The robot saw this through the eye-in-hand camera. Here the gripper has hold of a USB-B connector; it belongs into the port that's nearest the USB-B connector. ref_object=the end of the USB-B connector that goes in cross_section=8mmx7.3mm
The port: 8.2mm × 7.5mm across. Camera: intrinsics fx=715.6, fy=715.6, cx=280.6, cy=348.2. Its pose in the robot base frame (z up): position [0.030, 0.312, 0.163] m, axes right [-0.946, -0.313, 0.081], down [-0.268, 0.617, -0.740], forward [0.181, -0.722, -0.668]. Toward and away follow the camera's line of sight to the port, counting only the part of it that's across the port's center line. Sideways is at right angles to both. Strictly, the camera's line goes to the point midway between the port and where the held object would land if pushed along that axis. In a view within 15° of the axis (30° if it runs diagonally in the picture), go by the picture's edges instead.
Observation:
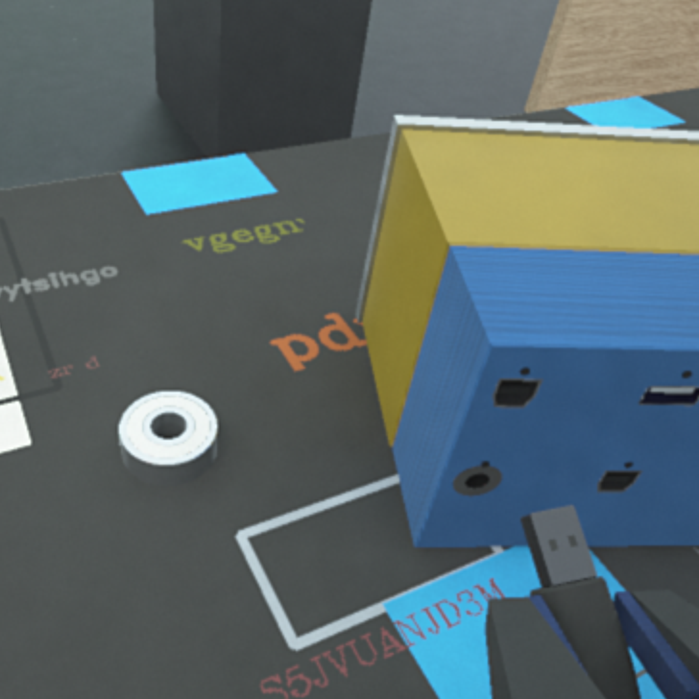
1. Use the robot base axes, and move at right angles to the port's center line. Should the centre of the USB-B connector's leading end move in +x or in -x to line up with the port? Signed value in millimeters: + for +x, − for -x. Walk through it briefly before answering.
Move right ≈ 3.4 mm, along [-0.80, -0.32, 0.51]
Move away from the camera ≈ 4.3 mm, along [-0.48, -0.19, -0.86]
x: 3.4 × -0.8 + 4.3 × -0.48 = -4.8 mm
=> -4.8
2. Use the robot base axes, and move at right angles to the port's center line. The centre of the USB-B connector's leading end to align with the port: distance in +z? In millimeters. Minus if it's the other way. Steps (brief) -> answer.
Move right ≈ 3.4 mm, along [-0.80, -0.32, 0.51]
Move away from the camera ≈ 4.3 mm, along [-0.48, -0.19, -0.86]
z: 3.4 × 0.51 + 4.3 × -0.86 = -2.0 mm
=> -2.0
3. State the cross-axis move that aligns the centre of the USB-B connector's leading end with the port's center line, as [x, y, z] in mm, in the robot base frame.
[-4.8, -1.9, -2.0]
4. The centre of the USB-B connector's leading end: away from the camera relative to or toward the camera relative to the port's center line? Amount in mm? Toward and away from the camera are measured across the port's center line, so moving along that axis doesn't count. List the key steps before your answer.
Tip at (542, 512), port at (515, 393)
Gap along the axis ≈ 30.9 mm
Pushed straight in, it lands at (493, 386)
Its miss has a component of 13.8 px toward the camera
Scale that way ≈ 3.17 px/mm
Offset = 13.8 / 3.17 = 4.4 mm
=> toward, 4.4 mm
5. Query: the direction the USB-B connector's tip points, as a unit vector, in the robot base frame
[0.49, -0.76, 0.43]
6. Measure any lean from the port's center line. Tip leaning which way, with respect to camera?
Toward the camera.
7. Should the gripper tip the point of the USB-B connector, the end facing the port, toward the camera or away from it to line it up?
Away from it
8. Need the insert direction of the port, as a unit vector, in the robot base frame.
[0.37, -0.93, 0.00]
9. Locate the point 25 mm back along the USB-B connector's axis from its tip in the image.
(592, 666)
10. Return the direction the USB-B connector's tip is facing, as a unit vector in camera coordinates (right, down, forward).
[-0.19, -0.92, 0.34]
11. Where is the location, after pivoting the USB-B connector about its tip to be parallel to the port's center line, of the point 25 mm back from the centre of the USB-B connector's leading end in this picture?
(598, 653)
